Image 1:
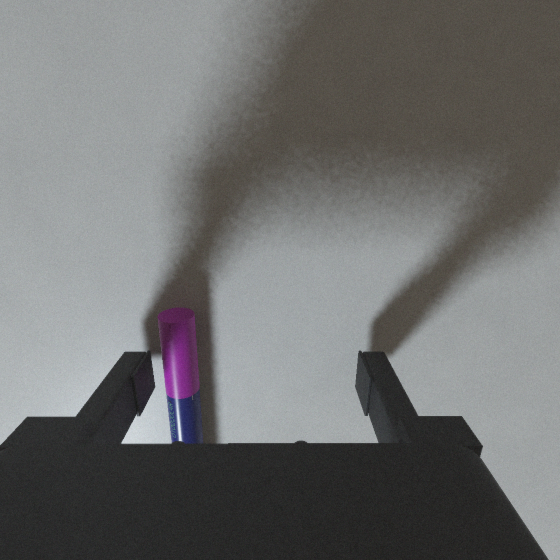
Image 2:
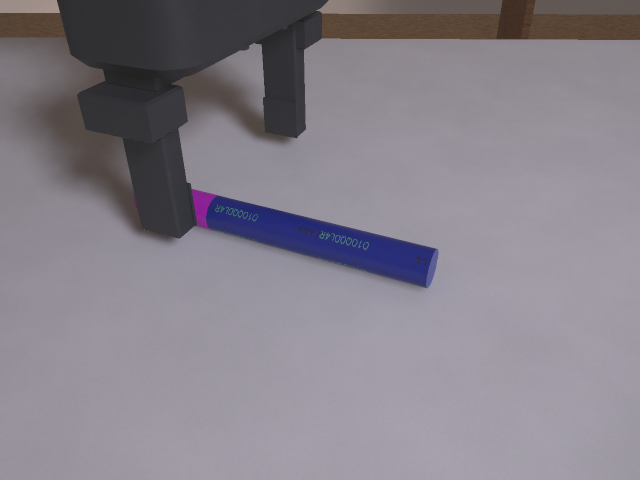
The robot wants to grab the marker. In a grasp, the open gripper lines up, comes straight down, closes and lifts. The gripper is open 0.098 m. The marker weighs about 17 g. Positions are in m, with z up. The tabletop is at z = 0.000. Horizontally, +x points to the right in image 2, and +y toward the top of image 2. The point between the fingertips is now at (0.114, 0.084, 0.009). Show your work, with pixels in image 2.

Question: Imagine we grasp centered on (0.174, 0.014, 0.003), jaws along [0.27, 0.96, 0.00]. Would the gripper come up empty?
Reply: Open fingertips: (332, 346) and (384, 203)
Their height above the table: 0.003 m
Way in: clear.
The fingers overlap it by 0.013 m from their tips.
Width at the pads: 0.019 m
Once gripped, the pads press on it head-on.
Weight: about 17 g
Center of mass: (274, 227), 0.042 m horizontally from the middle of where it's gripped
The pads can hold that.
Answer: No
